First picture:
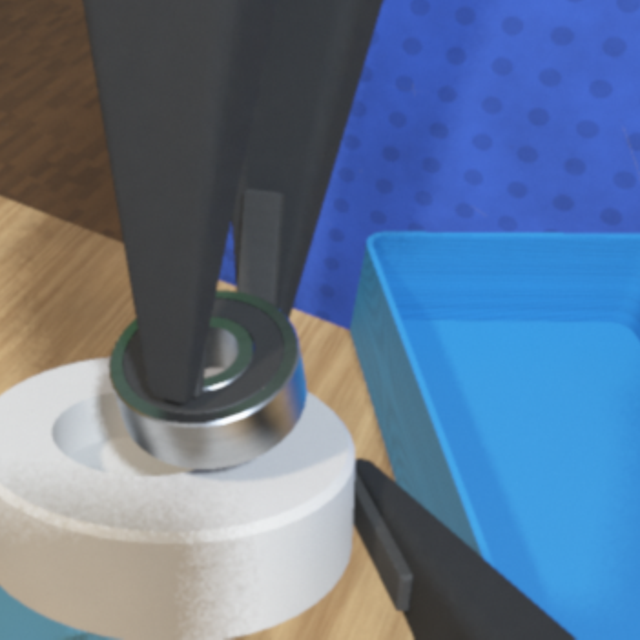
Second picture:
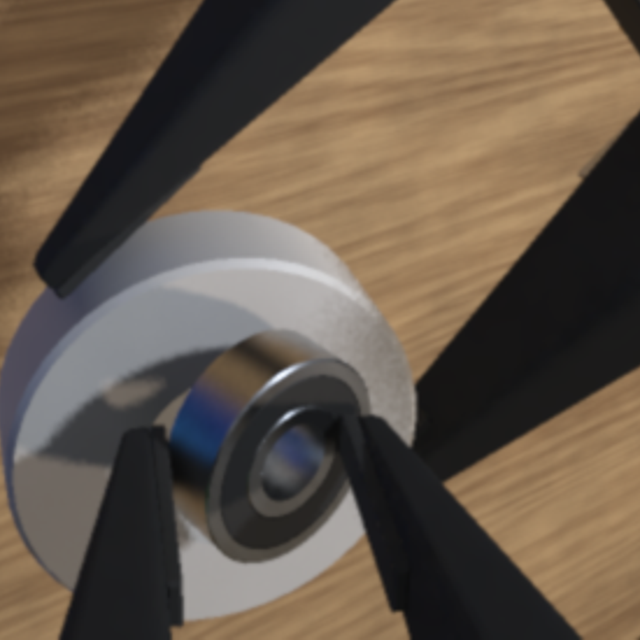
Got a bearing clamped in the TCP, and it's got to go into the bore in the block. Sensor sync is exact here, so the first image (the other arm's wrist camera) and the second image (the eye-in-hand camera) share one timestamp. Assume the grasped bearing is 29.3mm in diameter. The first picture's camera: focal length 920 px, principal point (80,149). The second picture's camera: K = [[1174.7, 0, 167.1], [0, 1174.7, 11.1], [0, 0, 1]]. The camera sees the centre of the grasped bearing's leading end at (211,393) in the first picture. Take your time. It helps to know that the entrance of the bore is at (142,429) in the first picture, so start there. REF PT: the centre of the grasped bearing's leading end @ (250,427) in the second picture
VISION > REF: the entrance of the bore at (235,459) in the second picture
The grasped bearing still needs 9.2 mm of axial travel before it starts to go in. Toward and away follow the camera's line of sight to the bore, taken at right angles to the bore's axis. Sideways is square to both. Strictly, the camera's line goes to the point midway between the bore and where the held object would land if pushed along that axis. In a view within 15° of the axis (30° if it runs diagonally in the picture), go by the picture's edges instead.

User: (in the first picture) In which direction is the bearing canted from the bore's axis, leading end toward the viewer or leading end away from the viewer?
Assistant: Away
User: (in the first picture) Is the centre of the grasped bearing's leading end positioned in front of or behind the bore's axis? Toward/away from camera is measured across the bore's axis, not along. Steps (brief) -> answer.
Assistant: The first picture: leading end at (211,393), bore at (142,429)
The second picture: leading end at (250,427), bore at (235,459)
Let g be the gap along the axis, d the offset away from the first picture's camera, and s the offset to the right in the first picture
s ≈ 11.2 mm
In the first picture it looks 5.5 mm out along the axis: 0.89 g + 0.45 d - 0.02 s = 5.5
In the second picture it looks 3.6 mm across the axis (right is positive): -0.99 d - 0.16 s = 3.6
Solving: g = 9.2 mm, d = -5.4 mm
Answer: In front
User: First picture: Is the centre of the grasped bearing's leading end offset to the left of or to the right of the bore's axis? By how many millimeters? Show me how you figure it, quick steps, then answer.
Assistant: Leading end at (211,393), bore at (142,429)
Gap along the axis ≈ 9.2 mm
Pushed straight in, it lands at (211,447)
Its miss has a component of 69.4 px to the right
Scale that way ≈ 6.19 px/mm
Offset = 69.4 / 6.19 = 11.2 mm
Answer: Right, 11.2 mm
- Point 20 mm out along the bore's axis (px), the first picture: (141,314)
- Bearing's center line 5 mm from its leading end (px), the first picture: (206,370)
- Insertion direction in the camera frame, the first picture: [0.02, 0.99, 0.17]
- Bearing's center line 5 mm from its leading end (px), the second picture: (274,446)
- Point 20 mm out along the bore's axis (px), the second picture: (276,557)
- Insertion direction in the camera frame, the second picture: [-0.22, -0.29, 0.93]
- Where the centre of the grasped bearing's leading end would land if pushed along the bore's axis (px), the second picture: (232,388)
